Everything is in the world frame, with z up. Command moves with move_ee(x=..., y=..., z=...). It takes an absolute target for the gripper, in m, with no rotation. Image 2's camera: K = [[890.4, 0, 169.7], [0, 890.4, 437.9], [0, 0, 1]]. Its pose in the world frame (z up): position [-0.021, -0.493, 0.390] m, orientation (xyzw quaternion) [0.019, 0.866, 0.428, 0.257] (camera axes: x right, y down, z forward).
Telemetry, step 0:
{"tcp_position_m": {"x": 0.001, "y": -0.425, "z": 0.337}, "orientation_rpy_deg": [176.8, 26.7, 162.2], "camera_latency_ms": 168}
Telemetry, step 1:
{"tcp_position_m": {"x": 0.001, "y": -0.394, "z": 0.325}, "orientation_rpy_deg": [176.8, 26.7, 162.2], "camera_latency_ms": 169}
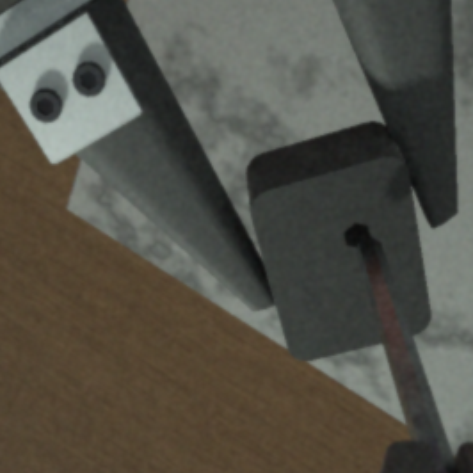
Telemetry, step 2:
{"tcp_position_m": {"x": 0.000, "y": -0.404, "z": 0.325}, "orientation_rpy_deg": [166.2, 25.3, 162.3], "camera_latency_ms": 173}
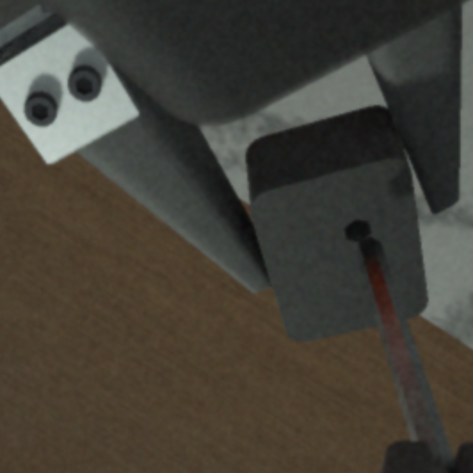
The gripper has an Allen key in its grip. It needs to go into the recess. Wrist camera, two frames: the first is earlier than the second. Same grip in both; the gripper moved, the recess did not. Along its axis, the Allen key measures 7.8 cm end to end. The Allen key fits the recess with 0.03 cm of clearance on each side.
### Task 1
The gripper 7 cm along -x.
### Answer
move_ee(x=-0.070, y=-0.404, z=0.325)

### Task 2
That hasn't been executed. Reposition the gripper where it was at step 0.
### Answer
move_ee(x=0.001, y=-0.425, z=0.337)
